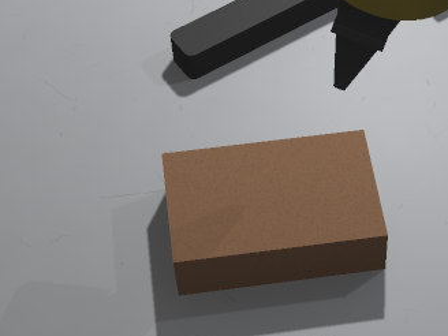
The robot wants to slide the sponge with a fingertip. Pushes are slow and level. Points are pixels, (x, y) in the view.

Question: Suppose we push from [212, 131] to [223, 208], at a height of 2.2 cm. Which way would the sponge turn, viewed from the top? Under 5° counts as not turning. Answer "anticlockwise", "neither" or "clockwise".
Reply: anticlockwise
